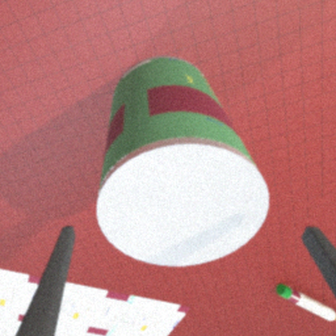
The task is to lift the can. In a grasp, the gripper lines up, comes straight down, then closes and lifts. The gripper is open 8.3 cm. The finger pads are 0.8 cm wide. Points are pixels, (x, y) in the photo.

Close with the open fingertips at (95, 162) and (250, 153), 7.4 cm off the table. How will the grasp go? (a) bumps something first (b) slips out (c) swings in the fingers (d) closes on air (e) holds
e
